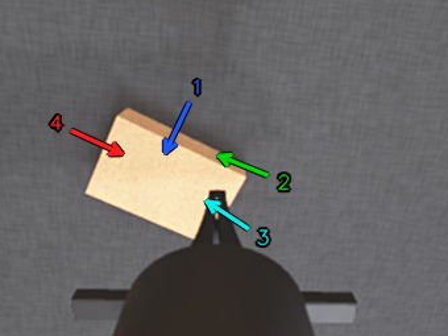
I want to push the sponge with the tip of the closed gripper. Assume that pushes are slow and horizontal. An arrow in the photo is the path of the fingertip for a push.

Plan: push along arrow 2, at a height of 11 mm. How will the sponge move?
It slides, and turns counterclockwise by about 15° (seen from above).
